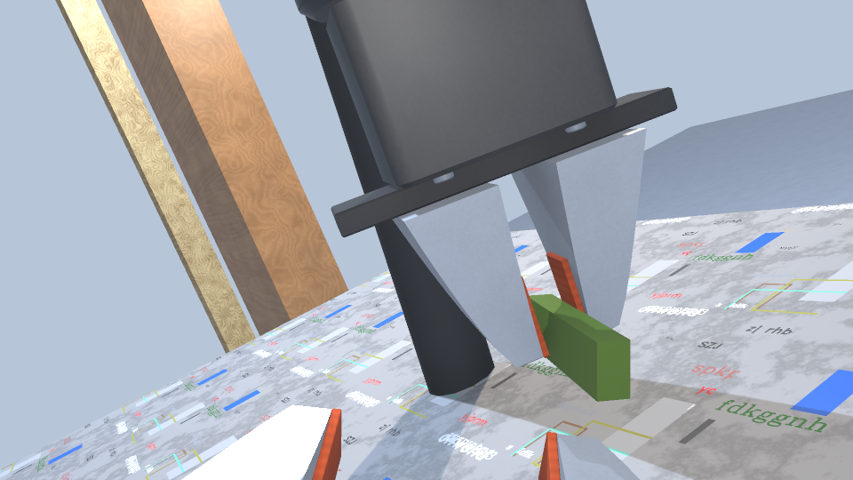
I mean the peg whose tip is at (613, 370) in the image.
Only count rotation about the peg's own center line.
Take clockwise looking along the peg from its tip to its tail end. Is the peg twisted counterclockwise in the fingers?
no
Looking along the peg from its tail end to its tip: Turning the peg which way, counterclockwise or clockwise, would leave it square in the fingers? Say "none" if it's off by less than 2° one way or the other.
clockwise
